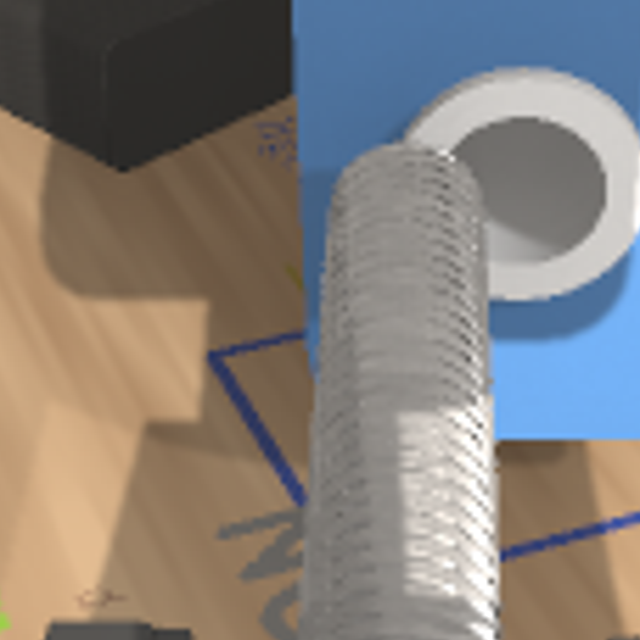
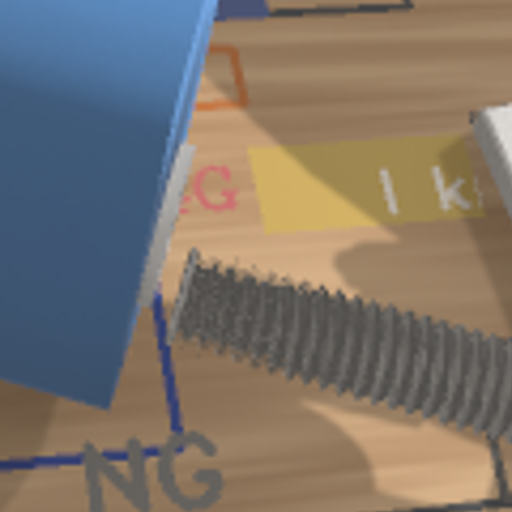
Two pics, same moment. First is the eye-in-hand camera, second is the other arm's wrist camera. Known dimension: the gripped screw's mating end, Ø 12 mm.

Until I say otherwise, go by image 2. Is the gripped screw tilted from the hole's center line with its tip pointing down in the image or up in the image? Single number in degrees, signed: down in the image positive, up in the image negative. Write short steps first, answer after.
Tip at (176, 295)
30 mm back along its center line: (427, 367)
If it were straight, that would be at (427, 367)
The difference has a component of 0.0 px down in the image
At about 8.79 px/mm, that's 0.0 / 8.79 = 0.0 mm
Its back end leans asin(0.0 / 30) = 0° that way
Final answer: 0
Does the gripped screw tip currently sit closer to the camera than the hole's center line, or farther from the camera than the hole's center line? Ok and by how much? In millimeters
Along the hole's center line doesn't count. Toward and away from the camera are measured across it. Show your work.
Image 2: tip at (176, 295), hole at (173, 227)
Image 1: tip at (406, 206), hole at (520, 193)
Let g be the gap along the axis, d the offset away from image 2's camera, and s the offset downward in image 2
s ≈ 7.5 mm
In image 2 it looks 2.5 mm out along the axis: 1.0 g + 0.01 d = 2.5
In image 1 it looks 0.4 mm out along the axis: 0.5 g + 0.79 d + 0.36 s = 0.4
Solving: g = 2.5 mm, d = -4.5 mm
Final answer: 4.5 mm closer
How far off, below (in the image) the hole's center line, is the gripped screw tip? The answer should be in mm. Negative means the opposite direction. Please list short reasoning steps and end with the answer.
Tip at (176, 295), hole at (173, 227)
Gap along the axis ≈ 2.6 mm
Pushed straight in, it lands at (155, 289)
Its miss has a component of 64.8 px down in the image
Scale that way ≈ 8.68 px/mm
Offset = 64.8 / 8.68 = 7.5 mm
Final answer: 7.5
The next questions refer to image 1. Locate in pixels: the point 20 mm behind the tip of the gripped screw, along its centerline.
(404, 353)
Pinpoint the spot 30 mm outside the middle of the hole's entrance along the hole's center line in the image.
(536, 420)
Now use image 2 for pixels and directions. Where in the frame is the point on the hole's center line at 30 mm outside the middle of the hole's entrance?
(418, 297)
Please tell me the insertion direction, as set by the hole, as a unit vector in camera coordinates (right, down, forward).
[-0.95, -0.27, 0.16]
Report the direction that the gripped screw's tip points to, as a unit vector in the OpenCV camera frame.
[-0.95, -0.27, 0.16]
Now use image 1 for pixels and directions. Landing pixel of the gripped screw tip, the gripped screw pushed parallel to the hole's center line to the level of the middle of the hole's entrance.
(407, 189)
